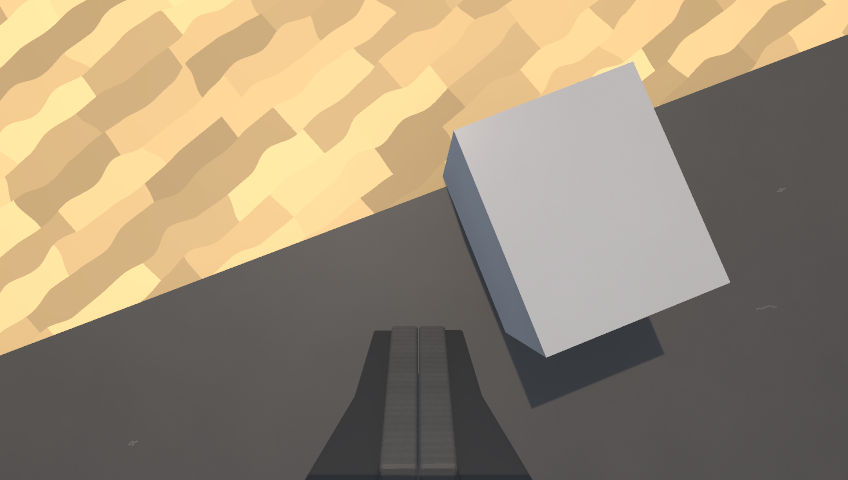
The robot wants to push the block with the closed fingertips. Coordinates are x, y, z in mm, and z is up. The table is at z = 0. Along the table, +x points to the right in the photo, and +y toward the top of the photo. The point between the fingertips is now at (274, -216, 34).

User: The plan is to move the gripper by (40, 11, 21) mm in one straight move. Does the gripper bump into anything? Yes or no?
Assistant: Yes
